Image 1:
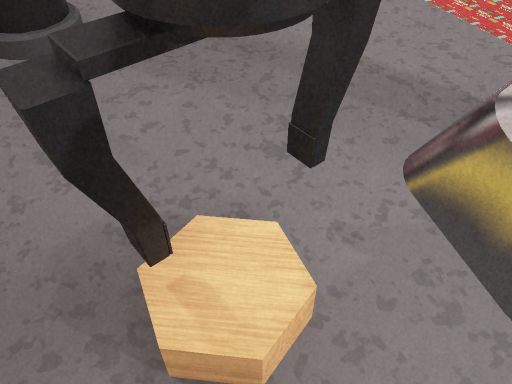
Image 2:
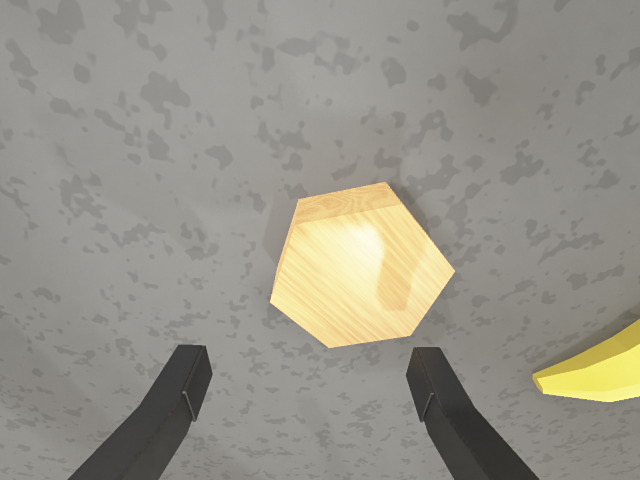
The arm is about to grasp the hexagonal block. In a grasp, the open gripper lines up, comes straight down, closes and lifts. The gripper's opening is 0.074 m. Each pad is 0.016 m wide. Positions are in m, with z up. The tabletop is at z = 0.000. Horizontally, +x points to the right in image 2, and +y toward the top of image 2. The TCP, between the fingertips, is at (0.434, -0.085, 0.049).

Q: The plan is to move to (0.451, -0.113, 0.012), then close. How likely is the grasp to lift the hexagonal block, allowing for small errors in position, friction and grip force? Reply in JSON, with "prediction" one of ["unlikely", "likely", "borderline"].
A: {"prediction": "unlikely"}
